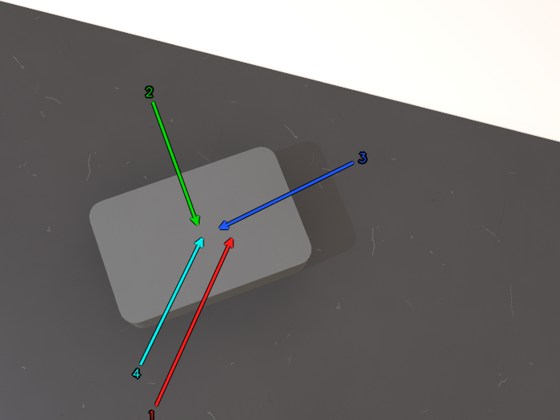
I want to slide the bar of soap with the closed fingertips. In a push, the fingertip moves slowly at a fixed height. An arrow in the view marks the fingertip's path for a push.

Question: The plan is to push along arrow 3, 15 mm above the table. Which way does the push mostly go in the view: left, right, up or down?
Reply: left

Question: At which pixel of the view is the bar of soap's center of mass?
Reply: (201, 238)

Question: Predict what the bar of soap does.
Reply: It slides along with almost no turn.
